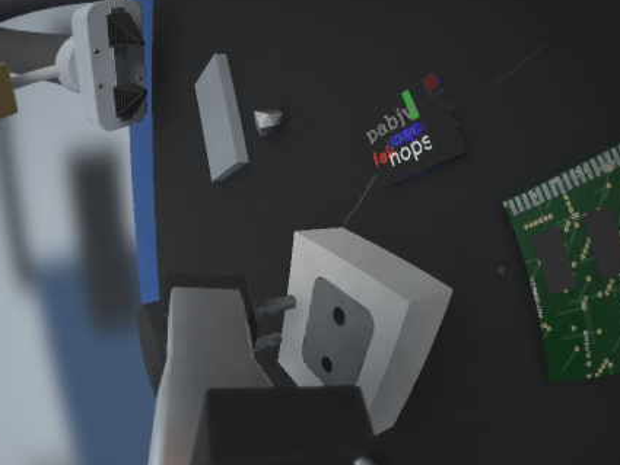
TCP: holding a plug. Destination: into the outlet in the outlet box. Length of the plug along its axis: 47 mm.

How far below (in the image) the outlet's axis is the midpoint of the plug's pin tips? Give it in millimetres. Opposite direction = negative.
-10.5
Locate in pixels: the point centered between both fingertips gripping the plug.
[197, 328]
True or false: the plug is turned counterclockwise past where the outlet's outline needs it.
False
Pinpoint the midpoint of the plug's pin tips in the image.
[286, 320]
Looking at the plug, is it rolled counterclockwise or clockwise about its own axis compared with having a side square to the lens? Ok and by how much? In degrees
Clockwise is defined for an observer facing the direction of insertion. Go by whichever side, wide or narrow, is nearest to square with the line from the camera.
Counterclockwise, 33 degrees
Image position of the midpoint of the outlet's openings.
[332, 341]
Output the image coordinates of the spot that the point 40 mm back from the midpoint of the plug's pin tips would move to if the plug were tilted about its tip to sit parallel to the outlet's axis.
[169, 348]
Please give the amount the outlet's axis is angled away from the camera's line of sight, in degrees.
53 degrees
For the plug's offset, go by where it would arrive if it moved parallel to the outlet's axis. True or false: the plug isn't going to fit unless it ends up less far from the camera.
True
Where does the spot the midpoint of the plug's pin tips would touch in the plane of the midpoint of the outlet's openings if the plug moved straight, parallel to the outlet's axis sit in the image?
[306, 315]
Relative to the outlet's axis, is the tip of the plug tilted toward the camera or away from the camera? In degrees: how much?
Toward, 2 degrees
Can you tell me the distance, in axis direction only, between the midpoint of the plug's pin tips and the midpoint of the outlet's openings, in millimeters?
8.5 mm
